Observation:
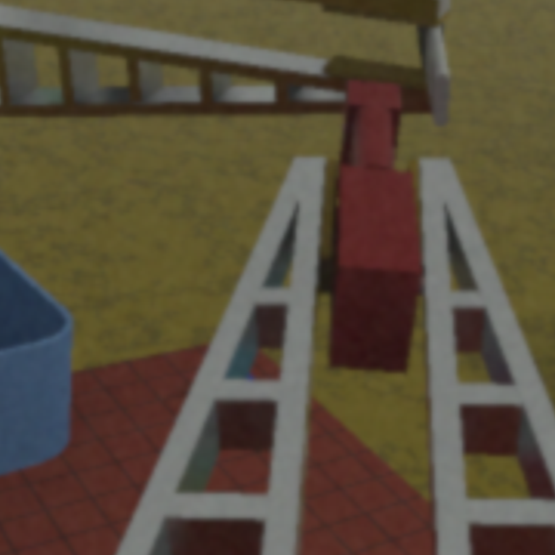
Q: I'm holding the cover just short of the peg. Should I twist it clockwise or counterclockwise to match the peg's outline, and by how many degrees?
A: Counterclockwise, 5 degrees.

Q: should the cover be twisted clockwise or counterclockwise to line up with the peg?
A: counterclockwise

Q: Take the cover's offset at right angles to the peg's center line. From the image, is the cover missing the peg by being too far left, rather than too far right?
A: Yes

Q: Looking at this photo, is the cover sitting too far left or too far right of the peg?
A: It's sitting too far left.

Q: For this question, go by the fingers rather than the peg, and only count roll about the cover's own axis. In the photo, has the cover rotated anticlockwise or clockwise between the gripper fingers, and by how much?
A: It has rotated 5° clockwise between the fingers.

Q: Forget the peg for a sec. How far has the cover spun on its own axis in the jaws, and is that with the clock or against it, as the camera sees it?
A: 5 degrees with the clock

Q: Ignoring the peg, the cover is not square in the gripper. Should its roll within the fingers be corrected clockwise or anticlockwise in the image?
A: Anticlockwise
